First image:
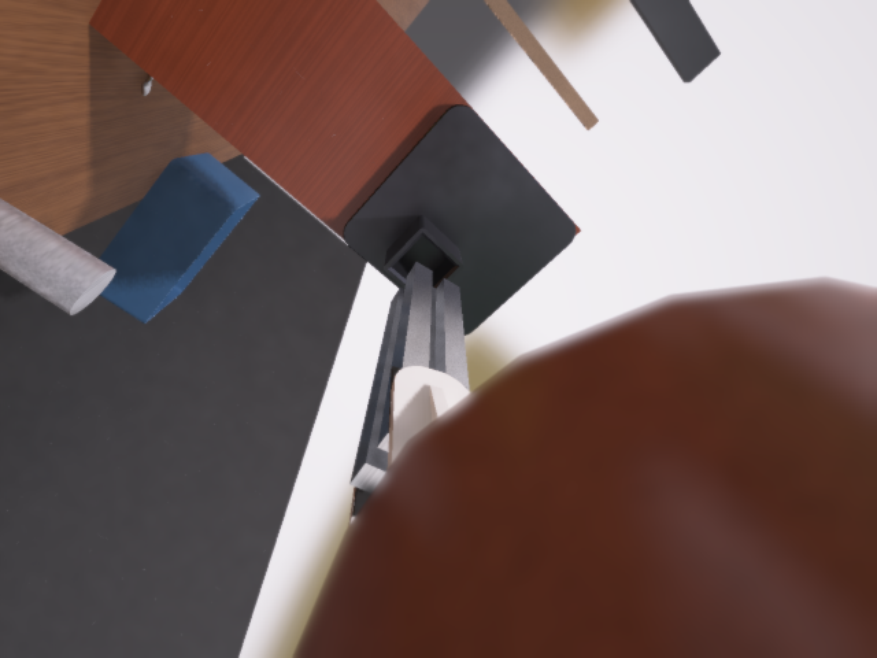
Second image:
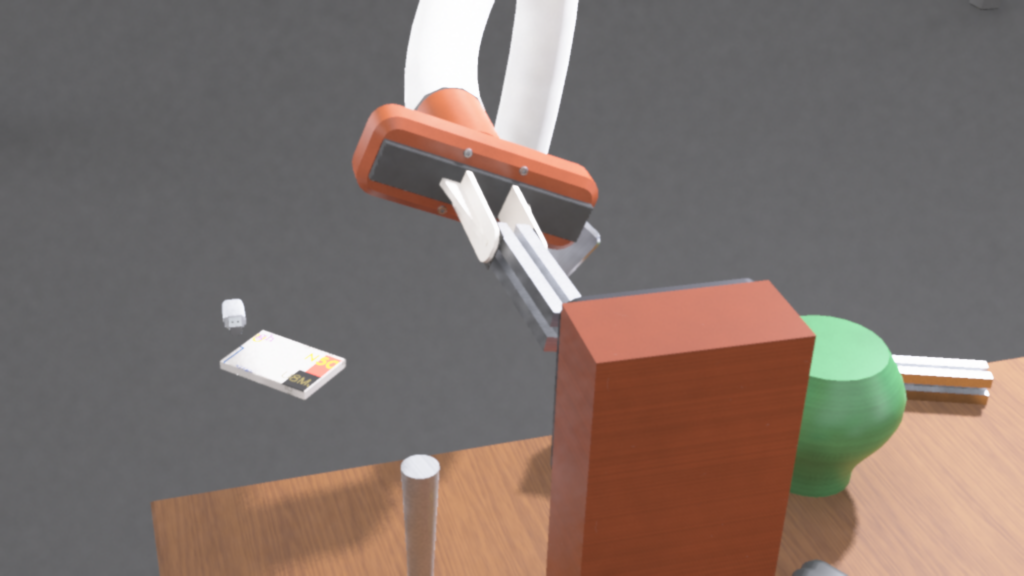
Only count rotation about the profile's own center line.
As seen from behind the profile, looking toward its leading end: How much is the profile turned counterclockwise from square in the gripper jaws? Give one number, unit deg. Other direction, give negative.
-11
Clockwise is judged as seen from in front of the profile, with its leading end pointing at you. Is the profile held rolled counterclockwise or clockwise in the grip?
counterclockwise
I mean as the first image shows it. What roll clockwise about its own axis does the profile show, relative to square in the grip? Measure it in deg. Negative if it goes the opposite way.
11
